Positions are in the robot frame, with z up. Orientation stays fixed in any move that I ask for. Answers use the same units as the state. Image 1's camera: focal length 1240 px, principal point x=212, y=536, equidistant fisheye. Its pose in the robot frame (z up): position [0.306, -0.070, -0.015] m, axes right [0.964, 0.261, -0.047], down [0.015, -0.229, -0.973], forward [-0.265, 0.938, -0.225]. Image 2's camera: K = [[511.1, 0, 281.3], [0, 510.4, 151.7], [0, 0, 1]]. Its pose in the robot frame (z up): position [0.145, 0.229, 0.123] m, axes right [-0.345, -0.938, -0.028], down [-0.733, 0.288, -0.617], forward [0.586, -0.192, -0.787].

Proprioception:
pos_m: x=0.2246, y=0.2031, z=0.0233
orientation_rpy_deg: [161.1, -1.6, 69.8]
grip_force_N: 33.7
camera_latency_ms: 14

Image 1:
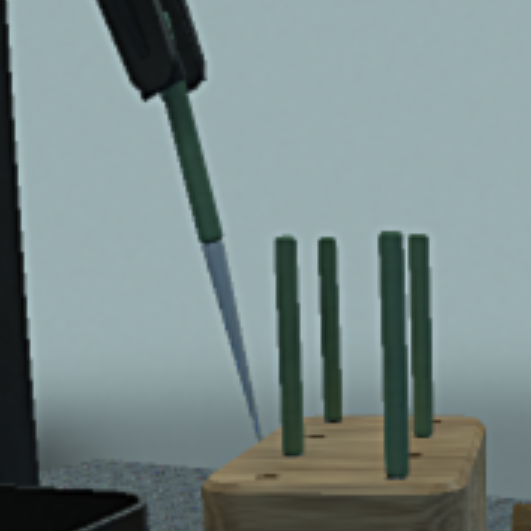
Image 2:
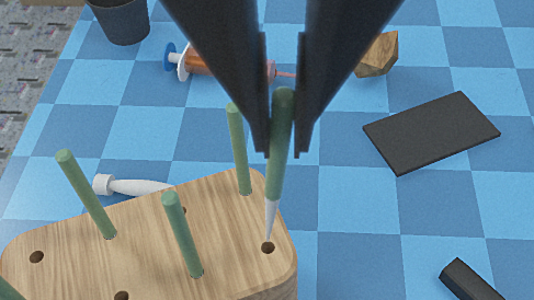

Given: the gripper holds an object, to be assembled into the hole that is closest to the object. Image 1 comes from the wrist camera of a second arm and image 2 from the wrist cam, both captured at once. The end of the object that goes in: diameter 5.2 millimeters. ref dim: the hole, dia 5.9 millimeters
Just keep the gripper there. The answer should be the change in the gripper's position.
x=0.0000, y=0.0000, z=0.0000
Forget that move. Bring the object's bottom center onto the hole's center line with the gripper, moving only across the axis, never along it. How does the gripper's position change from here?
x=0.0014, y=-0.0002, z=0.0000
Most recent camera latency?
14 ms
